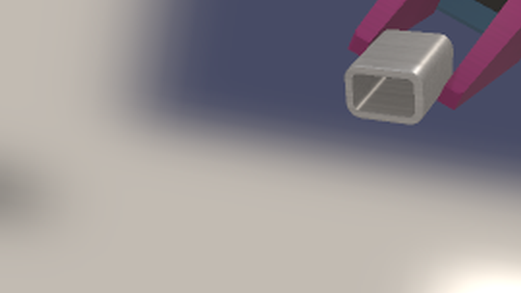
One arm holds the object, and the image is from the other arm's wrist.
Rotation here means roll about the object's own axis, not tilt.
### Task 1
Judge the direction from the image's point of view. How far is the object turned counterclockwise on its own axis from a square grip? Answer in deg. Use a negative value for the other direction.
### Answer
25.3
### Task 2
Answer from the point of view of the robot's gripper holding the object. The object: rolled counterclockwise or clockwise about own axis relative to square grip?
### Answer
Clockwise
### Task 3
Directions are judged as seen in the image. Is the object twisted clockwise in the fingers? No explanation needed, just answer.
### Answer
No
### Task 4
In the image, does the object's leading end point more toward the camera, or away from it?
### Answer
Toward
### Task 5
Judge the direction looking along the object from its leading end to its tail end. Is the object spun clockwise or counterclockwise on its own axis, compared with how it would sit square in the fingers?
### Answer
Counterclockwise
